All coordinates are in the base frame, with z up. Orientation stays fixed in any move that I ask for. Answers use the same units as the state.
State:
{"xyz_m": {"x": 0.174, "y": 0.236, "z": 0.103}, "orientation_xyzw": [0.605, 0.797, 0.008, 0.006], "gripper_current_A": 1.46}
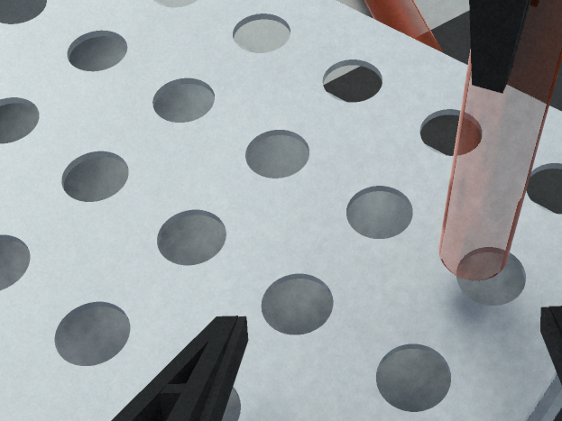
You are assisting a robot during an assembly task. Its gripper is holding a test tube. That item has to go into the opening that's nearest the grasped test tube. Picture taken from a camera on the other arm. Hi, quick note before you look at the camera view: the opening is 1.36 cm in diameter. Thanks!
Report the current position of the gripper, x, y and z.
{"x": 0.174, "y": 0.236, "z": 0.103}
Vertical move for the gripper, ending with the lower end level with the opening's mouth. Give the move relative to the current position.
{"x": 0.000, "y": 0.000, "z": -0.012}
